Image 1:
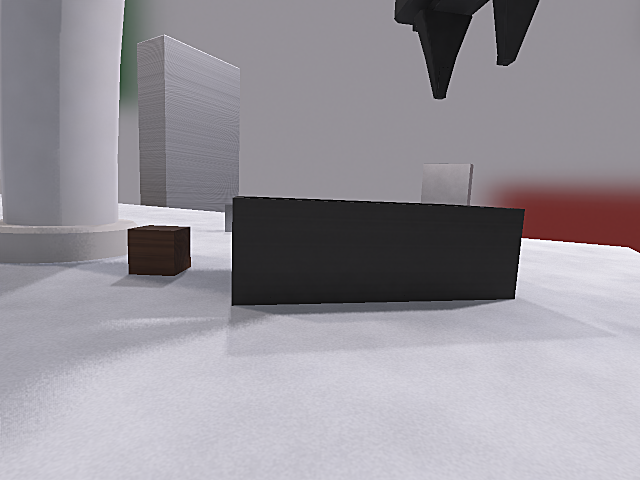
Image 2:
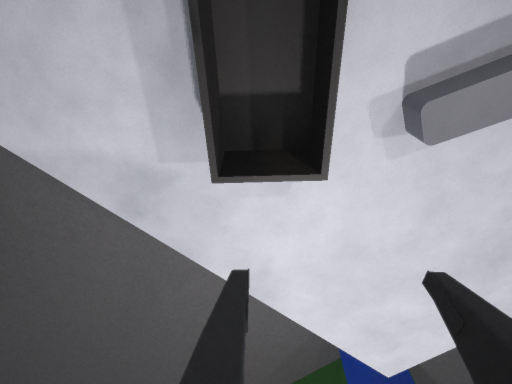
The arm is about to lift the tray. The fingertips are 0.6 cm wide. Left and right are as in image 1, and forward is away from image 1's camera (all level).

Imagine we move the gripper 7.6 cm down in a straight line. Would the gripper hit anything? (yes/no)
yes
